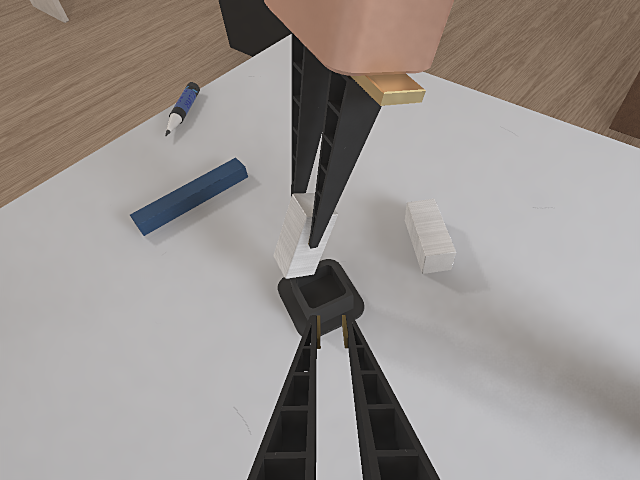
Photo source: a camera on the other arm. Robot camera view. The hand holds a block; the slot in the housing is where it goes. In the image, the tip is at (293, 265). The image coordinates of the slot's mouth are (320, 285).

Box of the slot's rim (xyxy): [294, 263, 348, 310]
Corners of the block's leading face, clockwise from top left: (273, 255), (301, 252), (313, 274), (285, 278)
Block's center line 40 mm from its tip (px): (308, 223)
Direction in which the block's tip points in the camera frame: [-0.29, 0.73, 0.62]
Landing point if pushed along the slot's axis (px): (295, 273)
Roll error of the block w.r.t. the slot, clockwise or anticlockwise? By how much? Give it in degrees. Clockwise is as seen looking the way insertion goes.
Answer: 0 degrees
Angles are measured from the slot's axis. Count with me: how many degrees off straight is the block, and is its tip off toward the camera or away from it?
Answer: 8 degrees, toward the camera.
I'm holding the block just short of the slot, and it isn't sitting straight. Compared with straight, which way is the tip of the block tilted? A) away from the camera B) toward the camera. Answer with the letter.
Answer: B
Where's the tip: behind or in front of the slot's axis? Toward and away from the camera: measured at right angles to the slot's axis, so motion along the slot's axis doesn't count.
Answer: Behind
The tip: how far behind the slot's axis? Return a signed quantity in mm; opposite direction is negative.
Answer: 15.4
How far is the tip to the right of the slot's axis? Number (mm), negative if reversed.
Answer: -16.6
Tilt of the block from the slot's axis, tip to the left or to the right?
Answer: Left
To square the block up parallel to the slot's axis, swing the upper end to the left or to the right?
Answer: Left
